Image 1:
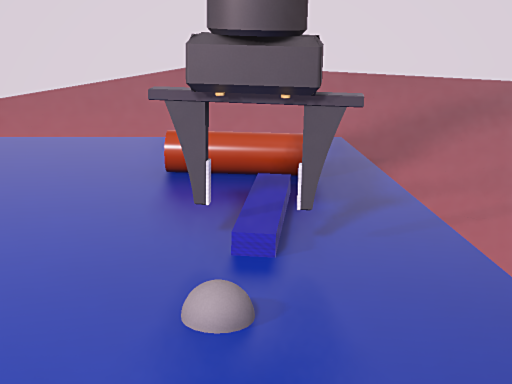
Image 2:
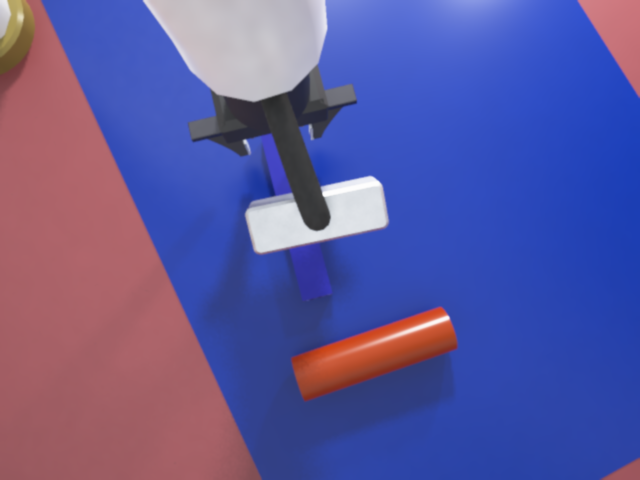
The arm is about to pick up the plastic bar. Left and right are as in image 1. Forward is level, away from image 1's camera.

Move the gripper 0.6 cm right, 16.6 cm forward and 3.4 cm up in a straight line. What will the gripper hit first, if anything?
Nothing
